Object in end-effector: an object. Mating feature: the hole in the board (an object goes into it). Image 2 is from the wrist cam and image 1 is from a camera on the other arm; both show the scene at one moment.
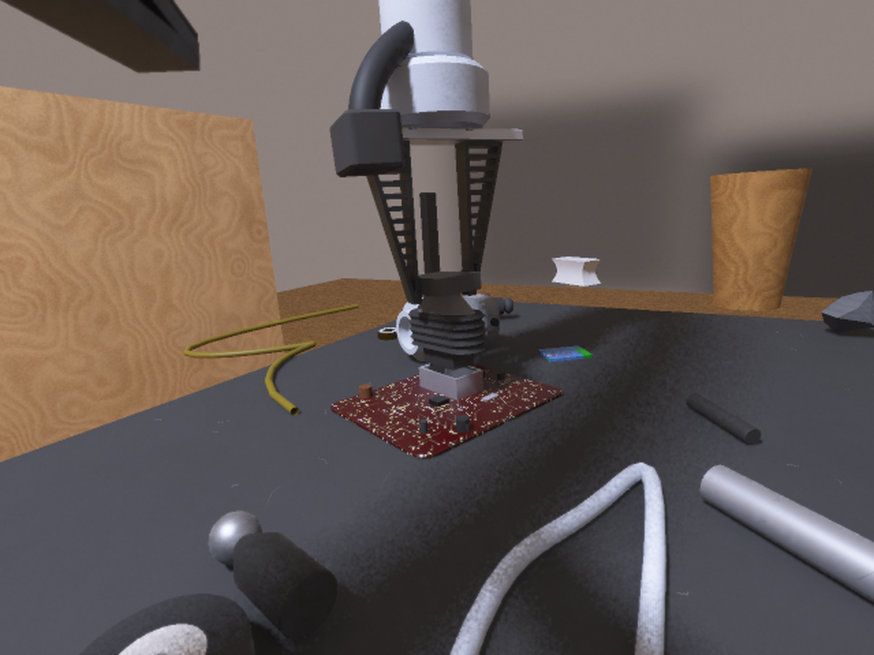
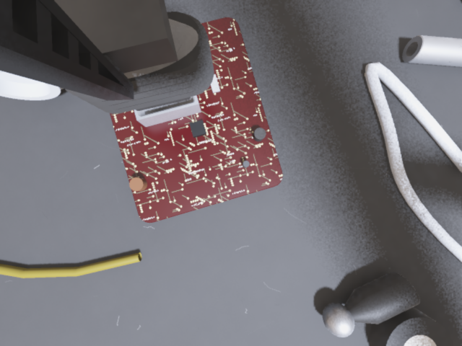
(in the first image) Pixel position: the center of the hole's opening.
(450, 368)

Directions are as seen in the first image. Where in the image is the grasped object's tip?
(449, 363)

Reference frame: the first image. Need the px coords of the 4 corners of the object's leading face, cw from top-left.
(425, 363), (445, 357), (473, 363), (453, 370)

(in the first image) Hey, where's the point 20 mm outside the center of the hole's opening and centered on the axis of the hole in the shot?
(448, 336)

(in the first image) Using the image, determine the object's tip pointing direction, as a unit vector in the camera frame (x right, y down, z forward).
[0.10, 0.98, 0.20]

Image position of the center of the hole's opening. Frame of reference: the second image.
(162, 92)

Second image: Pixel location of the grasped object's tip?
(161, 90)

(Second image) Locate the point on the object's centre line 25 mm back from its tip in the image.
(138, 63)

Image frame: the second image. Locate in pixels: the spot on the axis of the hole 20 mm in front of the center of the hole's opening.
(149, 72)

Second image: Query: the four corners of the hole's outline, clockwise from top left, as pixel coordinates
(130, 84), (185, 70), (194, 101), (139, 115)

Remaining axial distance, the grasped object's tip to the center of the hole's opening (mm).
3 mm

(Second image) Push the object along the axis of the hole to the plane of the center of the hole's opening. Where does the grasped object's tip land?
(163, 93)

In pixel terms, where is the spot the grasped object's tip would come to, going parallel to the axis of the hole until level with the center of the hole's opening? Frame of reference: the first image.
(449, 368)

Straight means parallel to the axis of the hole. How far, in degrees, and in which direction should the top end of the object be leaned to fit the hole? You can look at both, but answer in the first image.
2° to the right

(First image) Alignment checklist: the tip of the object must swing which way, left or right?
left

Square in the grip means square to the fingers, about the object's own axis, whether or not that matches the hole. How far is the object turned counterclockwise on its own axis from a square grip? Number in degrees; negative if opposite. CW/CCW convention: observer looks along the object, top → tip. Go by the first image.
9

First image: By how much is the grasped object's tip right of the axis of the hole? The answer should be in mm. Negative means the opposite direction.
0

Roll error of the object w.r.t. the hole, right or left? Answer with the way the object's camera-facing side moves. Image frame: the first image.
Left

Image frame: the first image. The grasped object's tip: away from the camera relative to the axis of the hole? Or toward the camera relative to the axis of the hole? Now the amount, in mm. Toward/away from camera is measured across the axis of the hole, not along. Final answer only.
0 mm

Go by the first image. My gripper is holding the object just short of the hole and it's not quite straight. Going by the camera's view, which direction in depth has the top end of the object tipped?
Away from the camera
